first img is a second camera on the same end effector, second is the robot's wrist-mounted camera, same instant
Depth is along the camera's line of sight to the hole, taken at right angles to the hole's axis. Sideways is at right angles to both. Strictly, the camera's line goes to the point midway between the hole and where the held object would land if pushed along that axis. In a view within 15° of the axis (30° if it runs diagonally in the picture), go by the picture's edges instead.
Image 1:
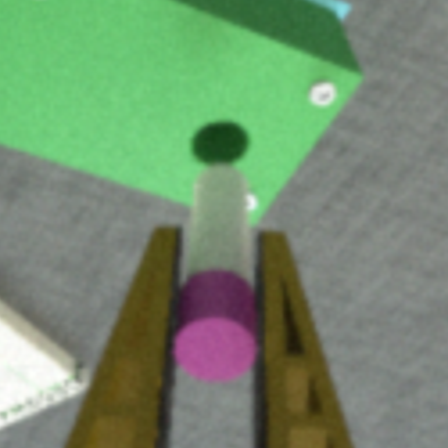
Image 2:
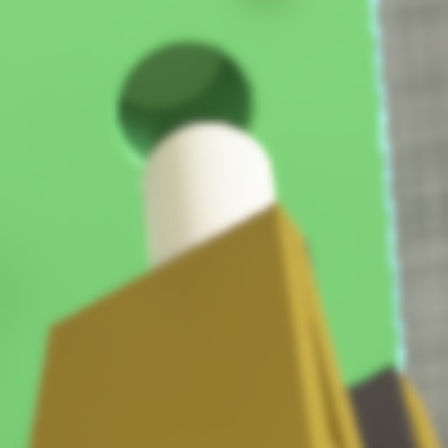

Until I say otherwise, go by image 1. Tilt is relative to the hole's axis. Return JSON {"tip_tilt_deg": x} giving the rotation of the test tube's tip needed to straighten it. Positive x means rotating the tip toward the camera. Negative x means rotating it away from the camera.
{"tip_tilt_deg": 11.0}
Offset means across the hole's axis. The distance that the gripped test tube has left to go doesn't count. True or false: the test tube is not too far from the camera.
True
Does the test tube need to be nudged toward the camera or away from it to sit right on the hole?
Away from it
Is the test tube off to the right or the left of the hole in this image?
The left
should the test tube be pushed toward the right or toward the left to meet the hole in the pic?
toward the right
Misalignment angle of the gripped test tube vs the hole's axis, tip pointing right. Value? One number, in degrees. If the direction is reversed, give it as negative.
7.6
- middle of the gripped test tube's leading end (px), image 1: [221, 184]
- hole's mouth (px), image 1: [220, 144]
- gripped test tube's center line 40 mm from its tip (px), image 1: [215, 342]
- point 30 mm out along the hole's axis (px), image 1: [246, 266]
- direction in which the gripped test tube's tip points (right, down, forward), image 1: [0.06, -0.45, 0.89]
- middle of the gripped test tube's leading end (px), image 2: [204, 174]
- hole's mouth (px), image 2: [184, 109]
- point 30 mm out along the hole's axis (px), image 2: [236, 238]
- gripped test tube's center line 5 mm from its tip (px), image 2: [210, 210]
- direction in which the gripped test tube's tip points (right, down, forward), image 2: [0.00, -0.58, 0.81]
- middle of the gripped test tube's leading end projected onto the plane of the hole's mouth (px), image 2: [186, 129]
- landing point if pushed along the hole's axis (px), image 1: [212, 142]
